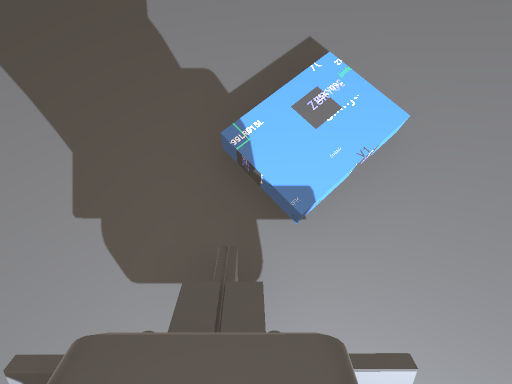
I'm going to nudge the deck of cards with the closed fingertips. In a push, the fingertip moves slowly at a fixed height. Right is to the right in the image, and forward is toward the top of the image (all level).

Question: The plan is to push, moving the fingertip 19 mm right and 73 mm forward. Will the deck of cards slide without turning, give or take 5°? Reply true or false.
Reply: false

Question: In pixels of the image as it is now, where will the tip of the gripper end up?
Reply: [265, 134]

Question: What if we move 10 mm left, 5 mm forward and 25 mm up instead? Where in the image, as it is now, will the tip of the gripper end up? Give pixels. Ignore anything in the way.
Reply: [200, 243]
